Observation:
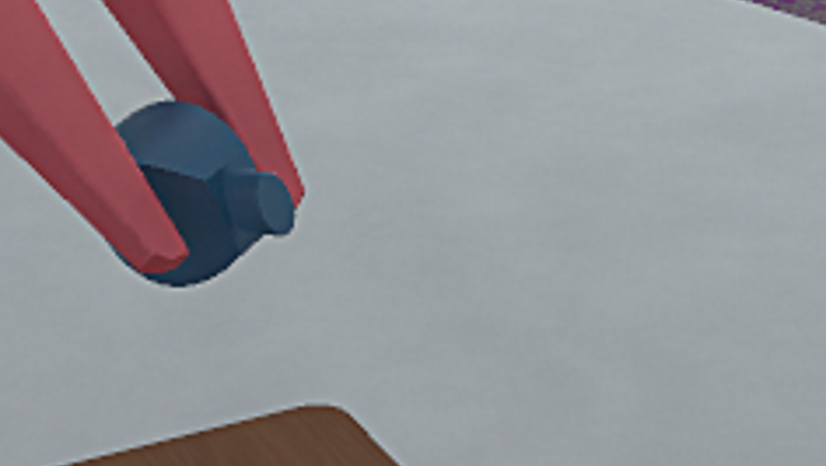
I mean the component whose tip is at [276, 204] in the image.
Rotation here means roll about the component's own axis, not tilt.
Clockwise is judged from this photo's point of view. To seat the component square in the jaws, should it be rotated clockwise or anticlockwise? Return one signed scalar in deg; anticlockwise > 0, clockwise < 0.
-17
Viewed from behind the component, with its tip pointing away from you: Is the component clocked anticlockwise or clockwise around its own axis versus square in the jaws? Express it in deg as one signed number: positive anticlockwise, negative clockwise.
-17
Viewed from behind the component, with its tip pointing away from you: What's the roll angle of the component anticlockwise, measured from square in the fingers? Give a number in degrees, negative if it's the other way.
-17
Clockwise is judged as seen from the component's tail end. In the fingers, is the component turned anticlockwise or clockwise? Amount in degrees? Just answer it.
clockwise, 17°
